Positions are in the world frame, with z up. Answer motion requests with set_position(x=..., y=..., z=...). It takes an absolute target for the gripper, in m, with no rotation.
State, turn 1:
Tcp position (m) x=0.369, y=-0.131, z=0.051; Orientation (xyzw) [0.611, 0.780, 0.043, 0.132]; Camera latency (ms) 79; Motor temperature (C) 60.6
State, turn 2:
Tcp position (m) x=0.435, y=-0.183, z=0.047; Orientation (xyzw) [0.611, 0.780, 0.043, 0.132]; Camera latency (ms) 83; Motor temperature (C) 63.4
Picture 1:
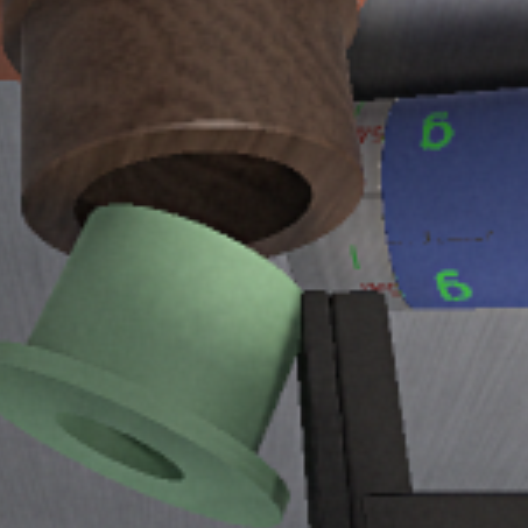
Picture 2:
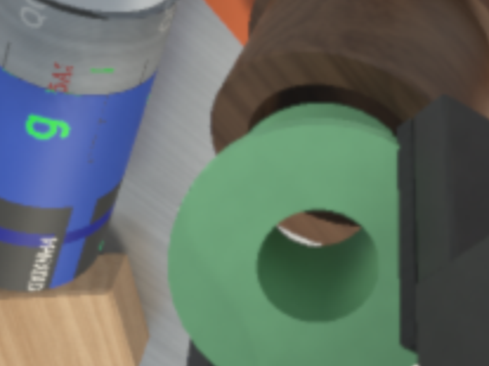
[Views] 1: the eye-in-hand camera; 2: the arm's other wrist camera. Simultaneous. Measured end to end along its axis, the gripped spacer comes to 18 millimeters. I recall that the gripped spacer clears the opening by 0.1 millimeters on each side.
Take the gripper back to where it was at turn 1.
set_position(x=0.369, y=-0.131, z=0.051)
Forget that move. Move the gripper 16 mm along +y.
set_position(x=0.435, y=-0.167, z=0.047)
